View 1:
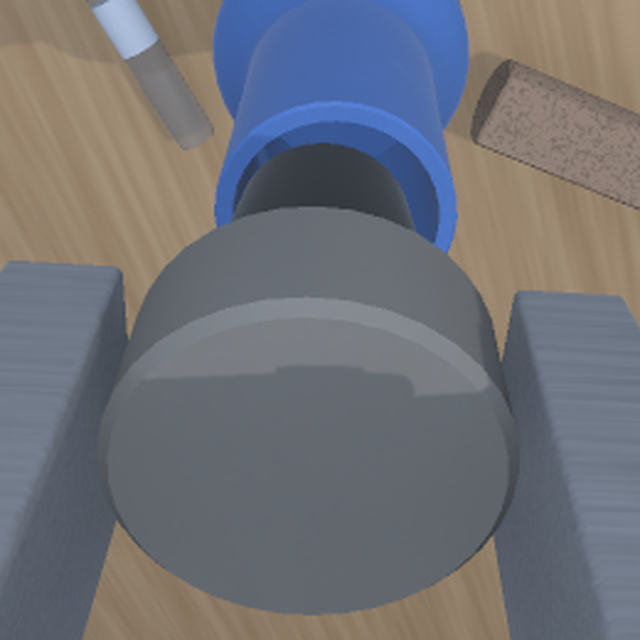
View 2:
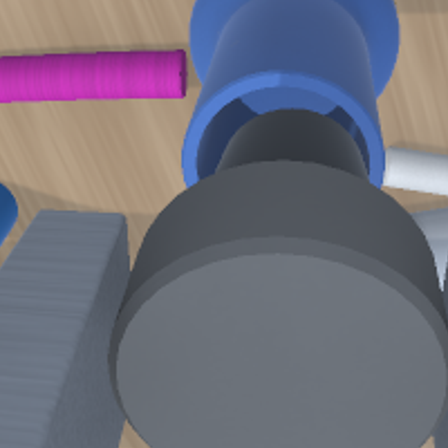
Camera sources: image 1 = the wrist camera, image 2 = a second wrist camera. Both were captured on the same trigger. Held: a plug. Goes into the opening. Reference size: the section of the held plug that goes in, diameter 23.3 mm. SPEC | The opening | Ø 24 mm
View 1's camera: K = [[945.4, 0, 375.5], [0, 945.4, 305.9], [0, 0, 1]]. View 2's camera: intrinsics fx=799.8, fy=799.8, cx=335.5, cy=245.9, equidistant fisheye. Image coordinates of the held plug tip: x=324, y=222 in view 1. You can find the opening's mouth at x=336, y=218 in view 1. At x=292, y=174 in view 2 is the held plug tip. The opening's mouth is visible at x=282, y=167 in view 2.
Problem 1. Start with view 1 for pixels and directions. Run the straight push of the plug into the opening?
Not yet. Move the plug 0.0014 m right. Then push it straight in.
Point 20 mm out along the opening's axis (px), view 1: x=333, y=313
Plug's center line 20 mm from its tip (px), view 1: x=318, y=318
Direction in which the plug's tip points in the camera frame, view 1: [-0.02, -0.54, 0.84]
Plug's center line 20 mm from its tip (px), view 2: x=287, y=255
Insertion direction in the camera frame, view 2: [-0.02, -0.54, 0.84]
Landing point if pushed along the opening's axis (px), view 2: x=292, y=169
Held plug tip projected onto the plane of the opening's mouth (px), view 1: x=324, y=216
